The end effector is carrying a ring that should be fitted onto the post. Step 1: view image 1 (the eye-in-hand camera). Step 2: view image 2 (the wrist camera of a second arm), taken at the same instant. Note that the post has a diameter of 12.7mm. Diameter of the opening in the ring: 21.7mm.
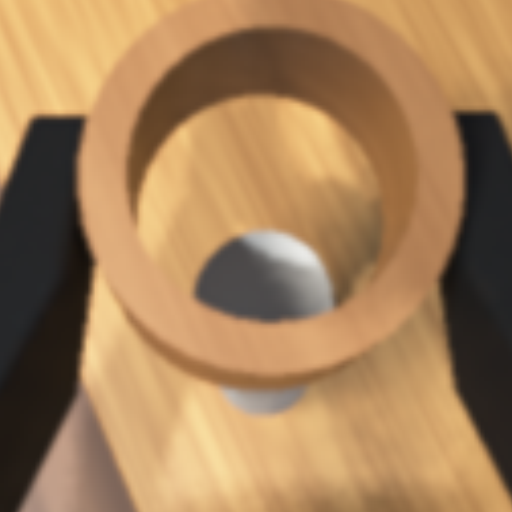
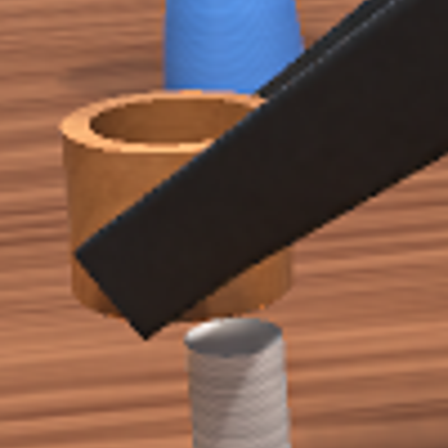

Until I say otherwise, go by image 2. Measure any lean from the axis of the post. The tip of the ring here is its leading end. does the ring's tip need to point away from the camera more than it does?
yes

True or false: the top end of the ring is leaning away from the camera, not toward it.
True

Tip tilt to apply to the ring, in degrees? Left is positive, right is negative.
-2°

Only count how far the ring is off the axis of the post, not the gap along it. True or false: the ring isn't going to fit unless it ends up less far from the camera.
True

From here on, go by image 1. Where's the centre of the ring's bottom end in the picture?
(261, 218)

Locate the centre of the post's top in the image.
(262, 303)

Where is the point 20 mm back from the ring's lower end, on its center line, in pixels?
(271, 173)

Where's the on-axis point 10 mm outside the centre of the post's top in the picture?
(262, 287)

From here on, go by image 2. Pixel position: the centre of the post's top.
(233, 337)

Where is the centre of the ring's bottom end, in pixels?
(183, 284)

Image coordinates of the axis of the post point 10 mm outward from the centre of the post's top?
(228, 265)

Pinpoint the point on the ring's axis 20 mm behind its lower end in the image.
(175, 135)

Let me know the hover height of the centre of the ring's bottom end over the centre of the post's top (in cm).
0.7 cm

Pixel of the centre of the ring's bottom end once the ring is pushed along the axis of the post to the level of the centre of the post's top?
(187, 334)

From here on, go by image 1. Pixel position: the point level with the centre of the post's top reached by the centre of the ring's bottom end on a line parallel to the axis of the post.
(261, 232)
